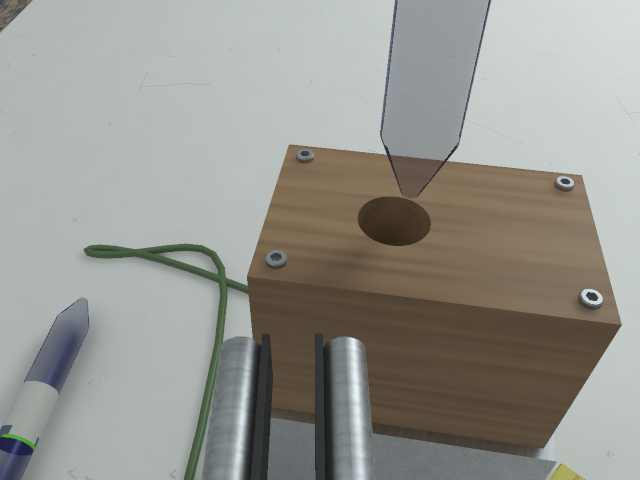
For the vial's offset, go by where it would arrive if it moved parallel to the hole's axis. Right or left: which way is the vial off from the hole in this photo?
It's off to the right.
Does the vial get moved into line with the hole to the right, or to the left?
left
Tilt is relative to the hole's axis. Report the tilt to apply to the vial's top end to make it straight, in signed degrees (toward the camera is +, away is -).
+2.1°
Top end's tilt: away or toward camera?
away
